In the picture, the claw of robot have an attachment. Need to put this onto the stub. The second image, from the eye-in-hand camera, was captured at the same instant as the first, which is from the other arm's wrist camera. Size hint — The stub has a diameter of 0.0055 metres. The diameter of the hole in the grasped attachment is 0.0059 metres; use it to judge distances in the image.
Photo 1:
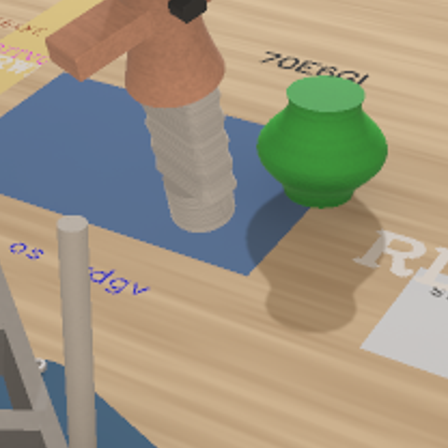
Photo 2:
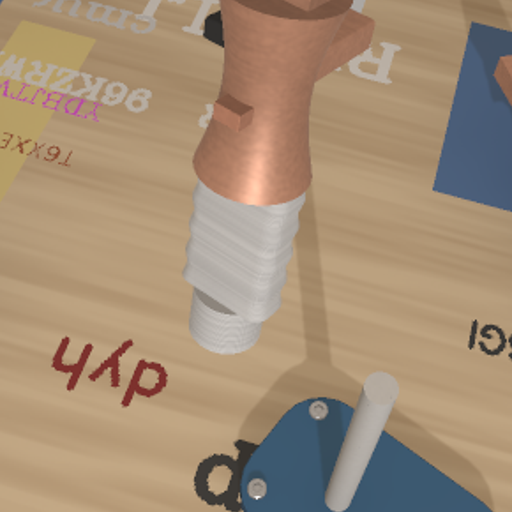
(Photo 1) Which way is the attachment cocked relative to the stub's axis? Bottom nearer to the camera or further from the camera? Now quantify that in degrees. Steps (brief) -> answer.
If it were straight, the attachment would be seen about 57° from end-on
It's seen about 44° from end-on
Its back end leans 57 - 44 = 13° nearer to the camera, so its bottom points further from the camera
=> 13° further

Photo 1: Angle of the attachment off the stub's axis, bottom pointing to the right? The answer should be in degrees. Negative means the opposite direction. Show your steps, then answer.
Bottom at (203, 209)
30 mm back along its center line: (173, 70)
If it were straight, that would be at (206, 41)
The difference has a component of 34.1 px to the left
At about 6.81 px/mm, that's 34.1 / 6.81 = 5.0 mm
Its back end leans asin(5.0 / 30) = 10° that way, so its bottom points to the right
=> 10

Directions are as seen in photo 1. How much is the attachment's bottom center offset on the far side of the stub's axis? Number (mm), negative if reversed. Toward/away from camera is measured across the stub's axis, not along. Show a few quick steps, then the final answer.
Photo 1: bottom at (203, 209), stub at (72, 223)
Photo 2: bottom at (224, 327), stub at (381, 388)
Let g be the gap along the axis, d the offset away from photo 1's camera, and s the offset to the right in photo 1
s ≈ 22.0 mm
In photo 1 it looks 1.2 mm out along the axis: 0.83 g + 0.55 d - 0.03 s = 1.2
In photo 2 it looks -0.8 mm out along the axis: 0.43 g - 0.7 d - 0.58 s = -0.8
Solving: g = 9.6 mm, d = -11.2 mm
=> -11.2
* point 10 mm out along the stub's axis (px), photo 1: (69, 174)
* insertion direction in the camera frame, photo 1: [0.06, 0.84, 0.54]
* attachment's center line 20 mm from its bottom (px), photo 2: (242, 224)
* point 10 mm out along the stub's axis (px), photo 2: (392, 360)
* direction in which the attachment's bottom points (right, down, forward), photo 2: [-0.18, 0.76, 0.63]
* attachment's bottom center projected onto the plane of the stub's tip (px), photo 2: (223, 356)
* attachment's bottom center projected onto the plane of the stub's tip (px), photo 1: (202, 258)
